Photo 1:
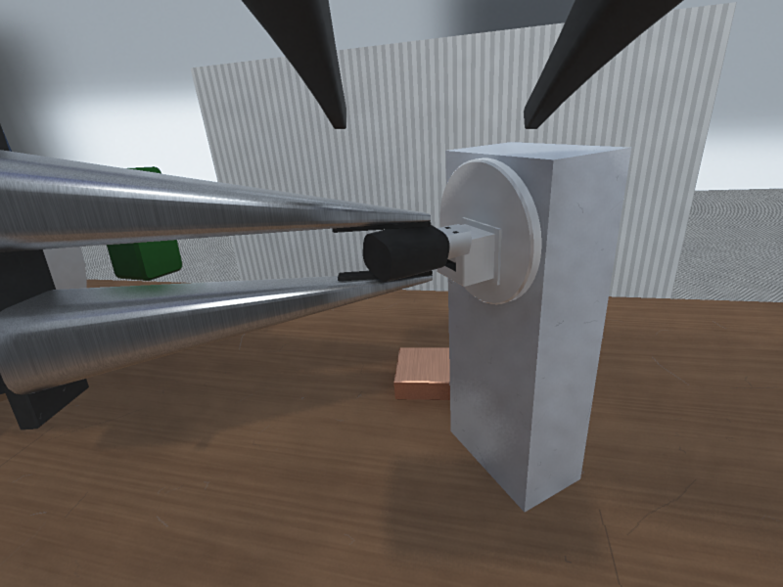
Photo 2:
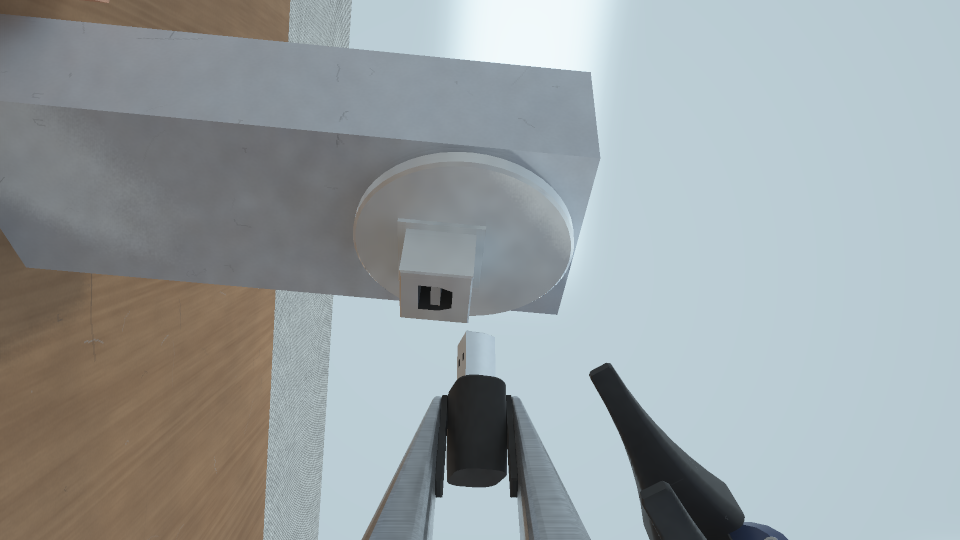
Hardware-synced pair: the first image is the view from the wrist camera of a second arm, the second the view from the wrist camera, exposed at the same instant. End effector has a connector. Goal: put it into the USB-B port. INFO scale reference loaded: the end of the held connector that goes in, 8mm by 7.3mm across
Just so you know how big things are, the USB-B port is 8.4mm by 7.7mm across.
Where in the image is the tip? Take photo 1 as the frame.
(463, 237)

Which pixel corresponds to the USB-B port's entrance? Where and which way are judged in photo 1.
(448, 258)

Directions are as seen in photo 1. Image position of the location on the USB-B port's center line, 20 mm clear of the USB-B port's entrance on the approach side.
(398, 270)

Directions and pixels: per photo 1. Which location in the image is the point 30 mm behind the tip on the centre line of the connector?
(383, 255)

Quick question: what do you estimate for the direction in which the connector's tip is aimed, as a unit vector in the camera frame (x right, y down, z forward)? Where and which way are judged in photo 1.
[0.82, -0.23, 0.53]

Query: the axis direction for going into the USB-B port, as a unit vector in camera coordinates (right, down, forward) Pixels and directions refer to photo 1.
[0.89, -0.24, 0.39]

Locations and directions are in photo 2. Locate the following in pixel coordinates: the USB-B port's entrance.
(435, 298)

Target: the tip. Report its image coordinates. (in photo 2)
(476, 339)

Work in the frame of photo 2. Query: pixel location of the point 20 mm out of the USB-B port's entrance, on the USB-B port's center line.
(425, 374)

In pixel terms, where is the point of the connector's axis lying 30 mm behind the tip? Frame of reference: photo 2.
(476, 466)

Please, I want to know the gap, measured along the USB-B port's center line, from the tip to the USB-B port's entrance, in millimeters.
2.1 mm

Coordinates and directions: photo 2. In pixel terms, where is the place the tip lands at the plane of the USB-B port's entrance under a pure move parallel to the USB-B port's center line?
(477, 332)

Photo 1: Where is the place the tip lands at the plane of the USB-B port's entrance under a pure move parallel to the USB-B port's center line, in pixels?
(468, 236)

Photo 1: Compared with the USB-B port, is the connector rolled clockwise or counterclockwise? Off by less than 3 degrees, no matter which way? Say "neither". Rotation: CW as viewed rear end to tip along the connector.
clockwise

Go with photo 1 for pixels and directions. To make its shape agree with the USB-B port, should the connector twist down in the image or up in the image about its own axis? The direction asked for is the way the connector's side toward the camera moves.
up

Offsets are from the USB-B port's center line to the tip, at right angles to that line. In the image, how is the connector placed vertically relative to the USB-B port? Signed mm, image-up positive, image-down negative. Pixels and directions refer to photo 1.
+5.3 mm

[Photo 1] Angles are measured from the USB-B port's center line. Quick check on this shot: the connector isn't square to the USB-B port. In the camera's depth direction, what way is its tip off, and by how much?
Away from the camera, 9.2°

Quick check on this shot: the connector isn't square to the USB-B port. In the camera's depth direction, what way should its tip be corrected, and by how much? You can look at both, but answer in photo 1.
Toward the camera, 9.2°

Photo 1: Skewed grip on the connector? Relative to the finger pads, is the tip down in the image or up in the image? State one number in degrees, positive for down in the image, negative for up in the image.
0.0

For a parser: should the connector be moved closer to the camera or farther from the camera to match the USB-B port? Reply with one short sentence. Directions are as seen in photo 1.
It should be moved farther from the camera.

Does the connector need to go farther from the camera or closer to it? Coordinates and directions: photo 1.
Farther from the camera, by 14.3 mm.

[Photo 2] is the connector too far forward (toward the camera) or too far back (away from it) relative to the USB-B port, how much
too far back, 11.2 mm

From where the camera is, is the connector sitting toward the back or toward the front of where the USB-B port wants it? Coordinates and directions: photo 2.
back
